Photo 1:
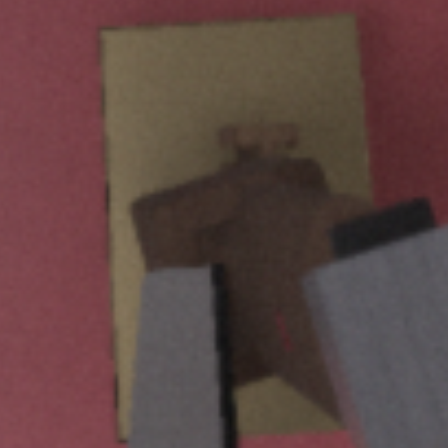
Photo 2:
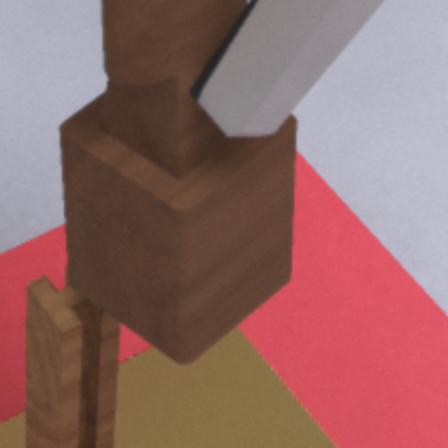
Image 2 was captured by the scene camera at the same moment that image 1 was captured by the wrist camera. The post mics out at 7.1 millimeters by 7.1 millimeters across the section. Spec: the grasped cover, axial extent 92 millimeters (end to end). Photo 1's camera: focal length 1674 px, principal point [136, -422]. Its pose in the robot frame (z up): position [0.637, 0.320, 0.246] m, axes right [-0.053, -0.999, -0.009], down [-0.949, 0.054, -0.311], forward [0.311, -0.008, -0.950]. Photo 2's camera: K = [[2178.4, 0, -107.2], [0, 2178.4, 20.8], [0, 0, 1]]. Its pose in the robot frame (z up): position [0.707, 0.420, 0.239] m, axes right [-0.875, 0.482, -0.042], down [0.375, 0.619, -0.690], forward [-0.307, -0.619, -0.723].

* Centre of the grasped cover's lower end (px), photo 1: [225, 258]
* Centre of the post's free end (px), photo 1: [267, 159]
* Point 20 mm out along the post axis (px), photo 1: [281, 163]
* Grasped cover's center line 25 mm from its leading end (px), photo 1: [267, 277]
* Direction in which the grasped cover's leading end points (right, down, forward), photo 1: [-0.10, 0.32, 0.94]
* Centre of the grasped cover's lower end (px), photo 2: [179, 280]
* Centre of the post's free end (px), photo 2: [73, 290]
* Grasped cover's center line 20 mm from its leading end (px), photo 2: [177, 139]
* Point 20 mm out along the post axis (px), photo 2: [77, 164]
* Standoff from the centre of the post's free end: 1.2 mm
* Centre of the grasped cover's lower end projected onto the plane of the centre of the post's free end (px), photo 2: [178, 287]
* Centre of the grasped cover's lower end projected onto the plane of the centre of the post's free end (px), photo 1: [225, 257]

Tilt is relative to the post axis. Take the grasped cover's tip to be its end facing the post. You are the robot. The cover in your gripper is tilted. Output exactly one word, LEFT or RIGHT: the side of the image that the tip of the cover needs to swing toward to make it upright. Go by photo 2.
LEFT

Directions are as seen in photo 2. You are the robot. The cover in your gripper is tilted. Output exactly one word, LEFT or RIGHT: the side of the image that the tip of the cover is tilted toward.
RIGHT

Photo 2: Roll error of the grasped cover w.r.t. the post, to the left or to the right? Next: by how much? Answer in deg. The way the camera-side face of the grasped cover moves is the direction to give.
13° right

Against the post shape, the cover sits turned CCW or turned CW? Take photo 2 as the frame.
CCW

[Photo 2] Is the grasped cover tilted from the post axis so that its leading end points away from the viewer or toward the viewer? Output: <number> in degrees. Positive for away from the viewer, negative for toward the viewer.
-5

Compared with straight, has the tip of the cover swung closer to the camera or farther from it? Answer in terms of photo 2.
closer

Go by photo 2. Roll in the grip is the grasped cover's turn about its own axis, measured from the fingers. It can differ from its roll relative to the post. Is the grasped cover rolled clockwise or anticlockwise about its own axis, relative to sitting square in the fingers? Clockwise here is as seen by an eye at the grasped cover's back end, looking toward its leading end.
Anticlockwise

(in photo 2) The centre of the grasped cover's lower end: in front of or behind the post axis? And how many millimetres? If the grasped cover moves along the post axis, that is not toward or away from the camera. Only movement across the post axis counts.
1.3 mm behind

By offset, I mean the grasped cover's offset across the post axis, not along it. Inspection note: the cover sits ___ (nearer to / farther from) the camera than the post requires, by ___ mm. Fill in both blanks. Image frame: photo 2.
Farther from, 1.3 mm
